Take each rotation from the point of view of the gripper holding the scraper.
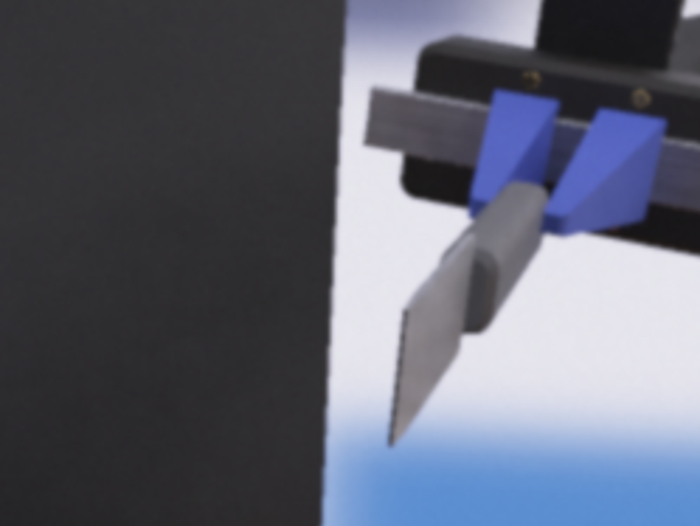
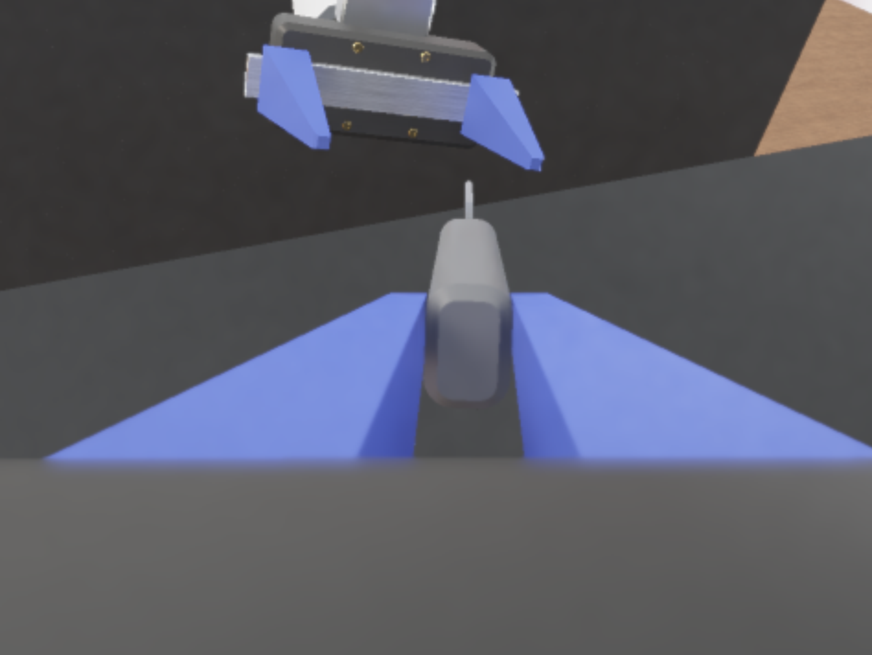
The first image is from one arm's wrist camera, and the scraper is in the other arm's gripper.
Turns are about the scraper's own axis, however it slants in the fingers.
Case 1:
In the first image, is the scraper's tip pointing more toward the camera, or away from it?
toward
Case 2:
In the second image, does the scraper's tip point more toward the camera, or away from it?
away
